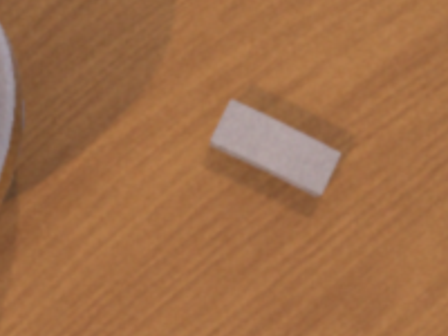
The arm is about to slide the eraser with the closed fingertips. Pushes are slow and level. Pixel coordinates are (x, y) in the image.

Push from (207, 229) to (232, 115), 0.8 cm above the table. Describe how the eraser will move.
It slides, and turns clockwise by about 40° (seen from above).
